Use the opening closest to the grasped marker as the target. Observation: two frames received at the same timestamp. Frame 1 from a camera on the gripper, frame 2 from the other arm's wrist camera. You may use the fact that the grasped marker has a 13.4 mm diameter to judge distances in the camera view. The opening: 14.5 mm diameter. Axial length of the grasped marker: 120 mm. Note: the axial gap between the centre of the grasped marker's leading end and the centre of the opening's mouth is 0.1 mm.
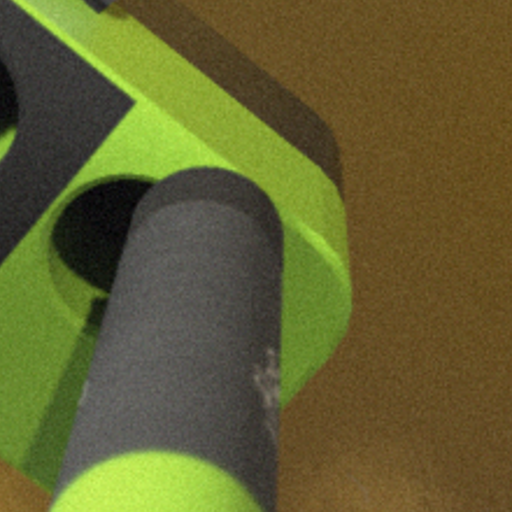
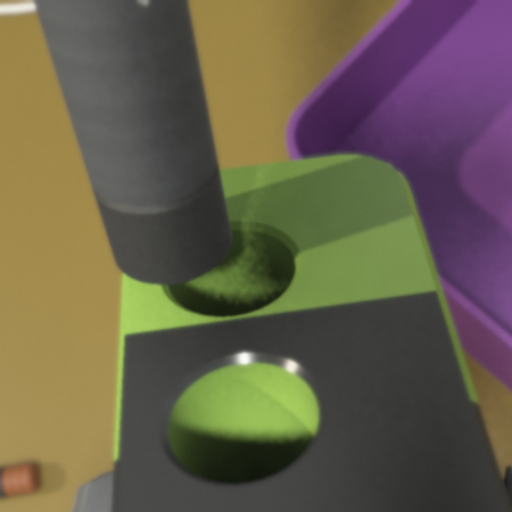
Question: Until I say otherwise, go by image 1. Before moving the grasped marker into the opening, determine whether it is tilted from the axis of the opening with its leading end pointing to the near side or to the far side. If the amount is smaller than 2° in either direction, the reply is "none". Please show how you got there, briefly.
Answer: If it were straight, the grasped marker would be seen about 19° from end-on
It's seen about 19° from end-on
Its tail end leans 19 - 19 = 0°
Final answer: none
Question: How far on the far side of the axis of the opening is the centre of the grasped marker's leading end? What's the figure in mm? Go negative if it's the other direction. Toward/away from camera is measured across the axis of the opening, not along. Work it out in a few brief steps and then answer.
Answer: Image 1: leading end at (207, 236), opening at (129, 260)
Image 2: leading end at (174, 250), opening at (231, 266)
Let g be the gap along the axis, d the offset away from image 1's camera, and s the offset to the right in image 1
s ≈ 6.2 mm
In image 1 it looks -3.8 mm out along the axis: 0.34 g + 0.94 d - 0.05 s = -3.8
In image 2 it looks 2.9 mm out along the axis: 0.74 g + 0.26 d + 0.61 s = 2.9
Solving: g = 0.1 mm, d = -3.8 mm
Final answer: -3.8
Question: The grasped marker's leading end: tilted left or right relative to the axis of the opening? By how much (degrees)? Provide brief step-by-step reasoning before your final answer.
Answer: Leading end at (207, 236)
50 mm back along its center line: (167, 494)
If it were straight, that would be at (167, 494)
The difference has a component of 0.0 px right
At about 16.33 px/mm, that's 0.0 / 16.33 = 0.0 mm
Its tail end leans asin(0.0 / 50) = 0° that way
Final answer: 0°
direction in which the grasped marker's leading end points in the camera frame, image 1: [0.00, -0.30, 0.95]
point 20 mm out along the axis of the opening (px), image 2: (202, 116)
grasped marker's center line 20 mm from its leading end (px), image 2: (137, 101)
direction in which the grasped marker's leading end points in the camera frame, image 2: [0.01, 0.72, 0.70]
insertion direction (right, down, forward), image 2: [0.01, 0.72, 0.70]
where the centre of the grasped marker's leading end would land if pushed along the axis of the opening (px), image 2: (175, 251)
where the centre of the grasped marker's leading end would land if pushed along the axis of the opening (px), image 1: (207, 235)
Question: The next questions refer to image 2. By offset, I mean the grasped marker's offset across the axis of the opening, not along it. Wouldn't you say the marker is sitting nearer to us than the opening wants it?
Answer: No
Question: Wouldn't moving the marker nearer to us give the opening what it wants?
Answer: Yes
